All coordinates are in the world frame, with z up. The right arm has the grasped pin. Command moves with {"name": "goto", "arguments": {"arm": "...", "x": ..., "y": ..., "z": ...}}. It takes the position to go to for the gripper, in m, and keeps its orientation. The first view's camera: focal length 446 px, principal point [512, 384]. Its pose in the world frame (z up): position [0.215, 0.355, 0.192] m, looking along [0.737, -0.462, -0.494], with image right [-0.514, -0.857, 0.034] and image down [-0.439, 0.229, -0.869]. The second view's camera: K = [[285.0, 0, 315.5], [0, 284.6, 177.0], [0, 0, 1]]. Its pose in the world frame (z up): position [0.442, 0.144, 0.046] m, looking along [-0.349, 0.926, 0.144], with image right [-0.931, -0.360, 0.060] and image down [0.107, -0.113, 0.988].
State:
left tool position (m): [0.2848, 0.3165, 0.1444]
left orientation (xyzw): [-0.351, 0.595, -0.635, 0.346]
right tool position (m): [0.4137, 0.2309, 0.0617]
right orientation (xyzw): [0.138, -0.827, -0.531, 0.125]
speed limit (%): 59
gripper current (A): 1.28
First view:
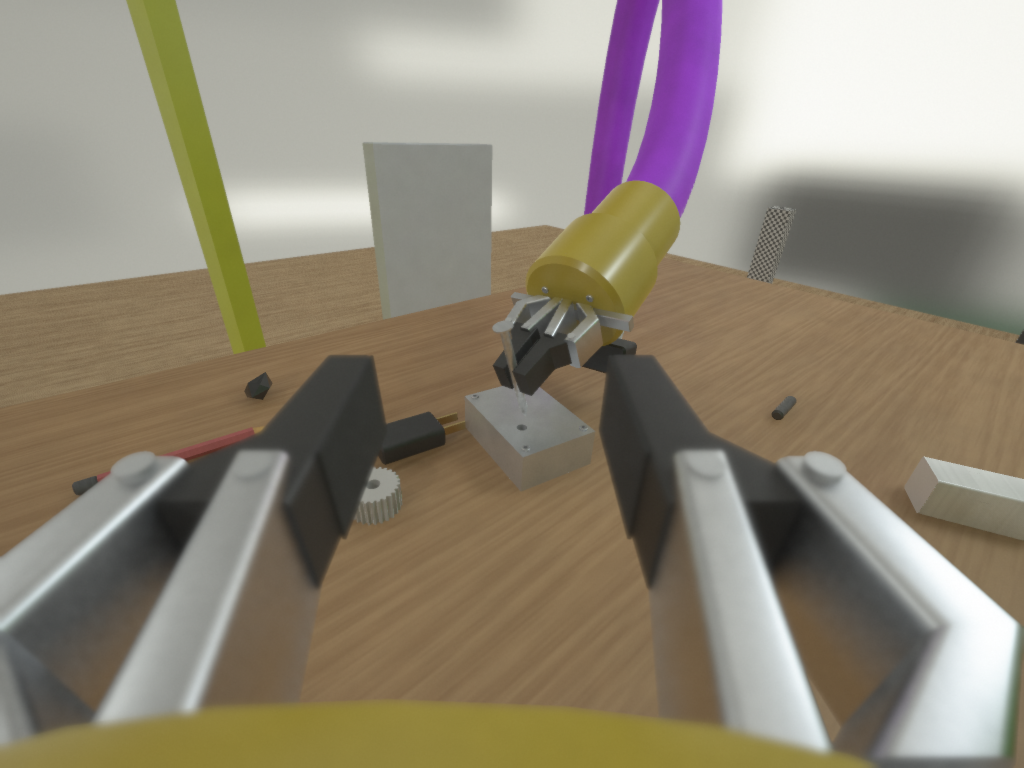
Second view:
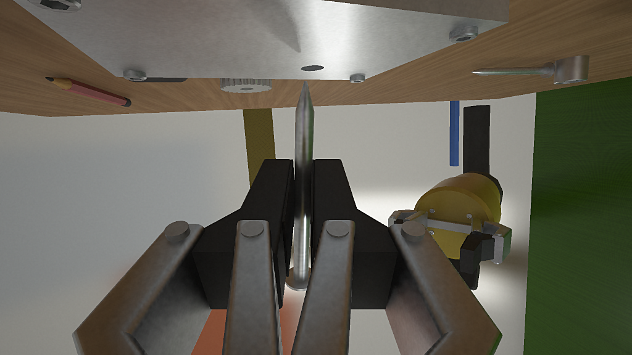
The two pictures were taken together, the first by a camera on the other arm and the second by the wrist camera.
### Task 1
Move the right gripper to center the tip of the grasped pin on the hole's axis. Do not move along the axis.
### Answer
{"name": "goto", "arguments": {"arm": "right", "x": 0.4095, "y": 0.2362, "z": 0.0617}}

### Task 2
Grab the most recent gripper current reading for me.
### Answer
1.28 A

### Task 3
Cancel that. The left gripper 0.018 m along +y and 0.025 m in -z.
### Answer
{"name": "goto", "arguments": {"arm": "left", "x": 0.2848, "y": 0.3345, "z": 0.1194}}
